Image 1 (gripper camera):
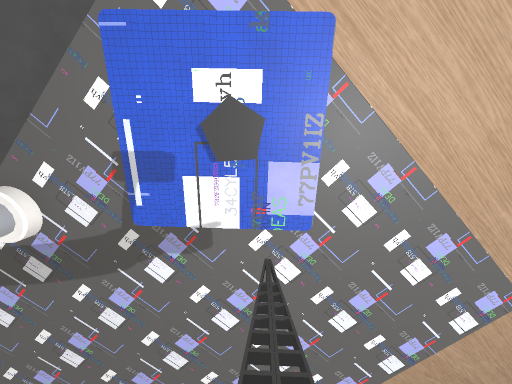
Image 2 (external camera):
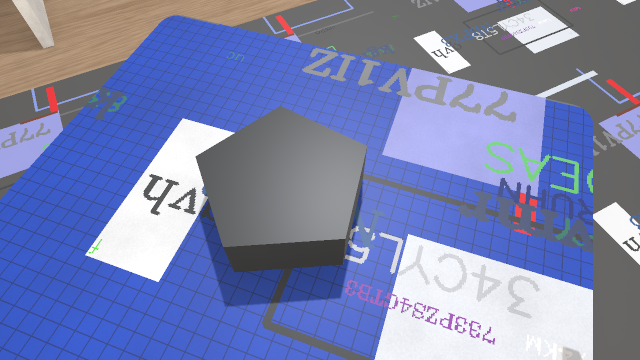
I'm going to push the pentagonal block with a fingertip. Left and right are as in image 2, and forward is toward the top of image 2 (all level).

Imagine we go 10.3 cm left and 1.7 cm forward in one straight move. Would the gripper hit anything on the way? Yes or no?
No
